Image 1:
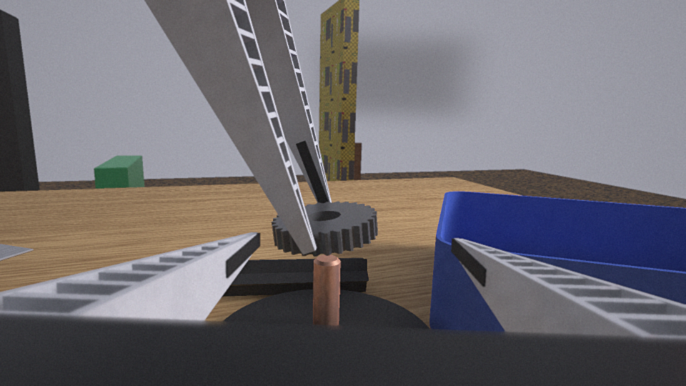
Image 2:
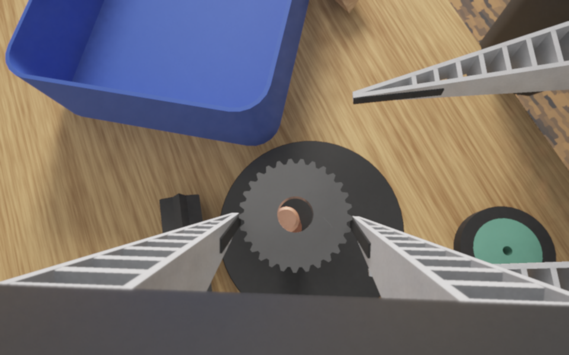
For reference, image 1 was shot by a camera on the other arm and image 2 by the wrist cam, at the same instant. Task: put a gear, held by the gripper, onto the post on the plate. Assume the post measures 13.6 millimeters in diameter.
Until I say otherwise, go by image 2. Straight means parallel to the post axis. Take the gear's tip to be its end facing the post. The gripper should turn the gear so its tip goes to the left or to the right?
So the tip goes to the right.

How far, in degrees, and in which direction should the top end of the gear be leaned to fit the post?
3° to the left

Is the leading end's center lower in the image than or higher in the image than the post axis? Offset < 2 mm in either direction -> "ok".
ok

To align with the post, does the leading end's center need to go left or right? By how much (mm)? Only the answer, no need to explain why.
5.6 mm left

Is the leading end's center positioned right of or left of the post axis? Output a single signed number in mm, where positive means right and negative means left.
5.6

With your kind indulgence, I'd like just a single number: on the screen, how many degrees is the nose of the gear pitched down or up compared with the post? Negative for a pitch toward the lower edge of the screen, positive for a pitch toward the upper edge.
+6°

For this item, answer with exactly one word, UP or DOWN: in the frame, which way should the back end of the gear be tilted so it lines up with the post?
UP
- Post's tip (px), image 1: (327, 258)
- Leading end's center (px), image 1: (326, 235)
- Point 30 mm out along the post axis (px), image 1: (328, 200)
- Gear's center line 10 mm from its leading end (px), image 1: (324, 215)
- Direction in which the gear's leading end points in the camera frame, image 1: [0.08, 0.97, 0.24]
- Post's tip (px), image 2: (285, 219)
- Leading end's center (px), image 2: (295, 215)
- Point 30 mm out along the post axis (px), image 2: (280, 209)
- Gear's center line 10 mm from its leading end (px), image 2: (295, 214)
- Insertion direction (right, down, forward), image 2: [0.08, 0.26, 0.96]
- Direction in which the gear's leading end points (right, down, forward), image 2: [0.03, 0.15, 0.99]
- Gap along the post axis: 13.7 mm
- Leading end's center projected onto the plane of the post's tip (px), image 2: (296, 219)
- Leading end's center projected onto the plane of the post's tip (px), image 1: (325, 262)

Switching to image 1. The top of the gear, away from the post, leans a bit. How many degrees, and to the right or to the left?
6° to the left
